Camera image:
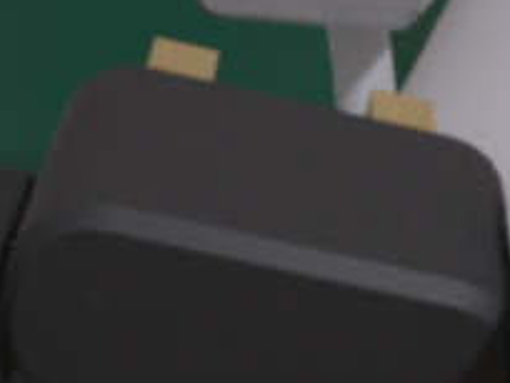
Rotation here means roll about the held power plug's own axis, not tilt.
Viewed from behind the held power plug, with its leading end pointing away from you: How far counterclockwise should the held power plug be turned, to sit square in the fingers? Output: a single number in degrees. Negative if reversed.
15.4
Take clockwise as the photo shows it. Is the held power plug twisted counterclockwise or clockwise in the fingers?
Clockwise
